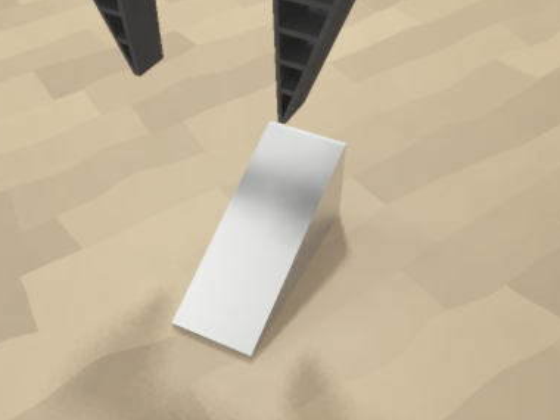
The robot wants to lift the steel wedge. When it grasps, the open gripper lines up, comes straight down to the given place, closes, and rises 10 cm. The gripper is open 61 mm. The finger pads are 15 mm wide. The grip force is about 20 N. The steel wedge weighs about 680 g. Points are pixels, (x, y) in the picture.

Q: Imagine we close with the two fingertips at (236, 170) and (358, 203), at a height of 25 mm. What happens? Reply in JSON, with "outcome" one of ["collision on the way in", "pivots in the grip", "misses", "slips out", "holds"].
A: {"outcome": "holds"}
